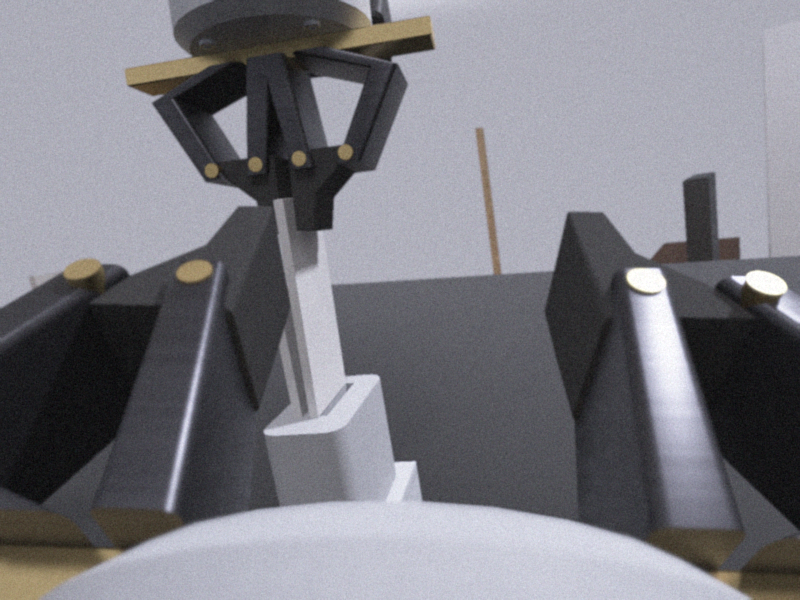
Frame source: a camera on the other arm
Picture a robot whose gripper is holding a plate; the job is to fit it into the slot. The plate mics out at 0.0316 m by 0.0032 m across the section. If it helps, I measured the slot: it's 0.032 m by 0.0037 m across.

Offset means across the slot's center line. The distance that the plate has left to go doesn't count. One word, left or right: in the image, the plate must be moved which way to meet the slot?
right
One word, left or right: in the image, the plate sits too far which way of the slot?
left
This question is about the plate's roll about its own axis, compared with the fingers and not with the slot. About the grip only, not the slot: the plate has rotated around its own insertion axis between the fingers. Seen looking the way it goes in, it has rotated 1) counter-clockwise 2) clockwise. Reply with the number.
2
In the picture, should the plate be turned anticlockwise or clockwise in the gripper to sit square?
anticlockwise
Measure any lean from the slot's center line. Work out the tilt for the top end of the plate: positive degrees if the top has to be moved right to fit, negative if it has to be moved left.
-2°
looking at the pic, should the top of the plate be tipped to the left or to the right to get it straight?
left
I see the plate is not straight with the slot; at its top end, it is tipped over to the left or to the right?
It is tipped to the right.
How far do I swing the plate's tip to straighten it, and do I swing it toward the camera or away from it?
2°, toward the camera
